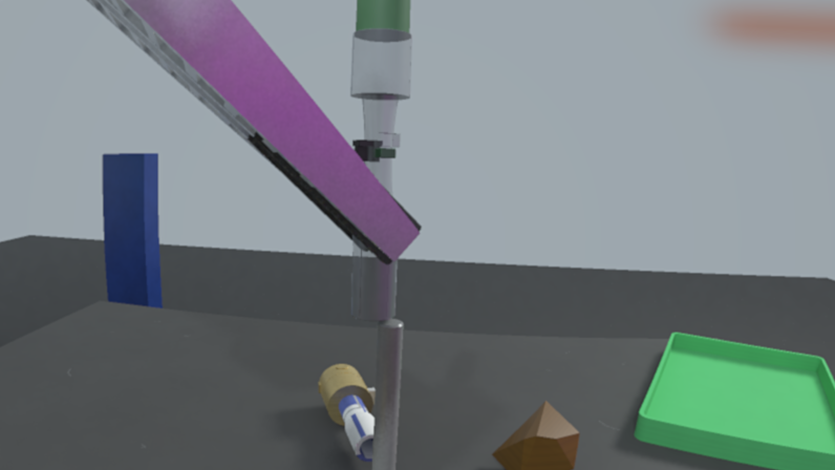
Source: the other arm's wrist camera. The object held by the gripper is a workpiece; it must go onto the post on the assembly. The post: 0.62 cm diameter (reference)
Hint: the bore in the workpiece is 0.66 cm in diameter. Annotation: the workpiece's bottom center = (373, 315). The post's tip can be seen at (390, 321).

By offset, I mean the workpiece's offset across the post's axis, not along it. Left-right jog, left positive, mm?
-4.2 mm
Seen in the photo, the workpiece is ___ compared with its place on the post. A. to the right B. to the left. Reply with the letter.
B
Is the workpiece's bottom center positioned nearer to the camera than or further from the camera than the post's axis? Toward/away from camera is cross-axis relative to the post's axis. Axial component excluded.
Further
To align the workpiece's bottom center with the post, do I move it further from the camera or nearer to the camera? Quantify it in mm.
Nearer, 2.1 mm
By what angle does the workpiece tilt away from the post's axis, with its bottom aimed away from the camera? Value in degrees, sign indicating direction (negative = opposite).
-0.7
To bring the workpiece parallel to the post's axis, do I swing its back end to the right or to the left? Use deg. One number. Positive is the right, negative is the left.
0.2
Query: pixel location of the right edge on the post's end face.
(401, 322)
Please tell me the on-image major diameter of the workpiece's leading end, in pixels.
44 px
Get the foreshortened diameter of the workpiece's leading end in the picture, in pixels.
12 px
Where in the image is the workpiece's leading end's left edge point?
(351, 314)
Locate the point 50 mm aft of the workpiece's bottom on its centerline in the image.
(380, 105)
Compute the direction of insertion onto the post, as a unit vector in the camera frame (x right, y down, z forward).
[-0.04, 0.99, 0.16]
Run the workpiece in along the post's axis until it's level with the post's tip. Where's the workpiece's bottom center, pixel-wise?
(373, 318)
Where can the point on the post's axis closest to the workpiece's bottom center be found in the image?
(390, 318)
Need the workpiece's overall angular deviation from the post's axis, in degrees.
0.7°
